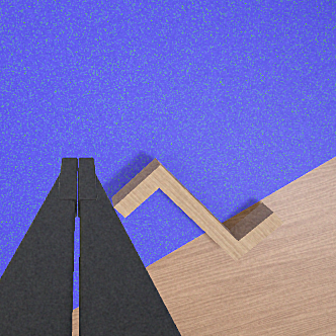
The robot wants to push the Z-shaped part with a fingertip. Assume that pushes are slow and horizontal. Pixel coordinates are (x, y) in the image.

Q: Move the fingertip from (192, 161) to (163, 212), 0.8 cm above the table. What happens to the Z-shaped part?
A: It slides, and turns counterclockwise by about 30° (seen from above).
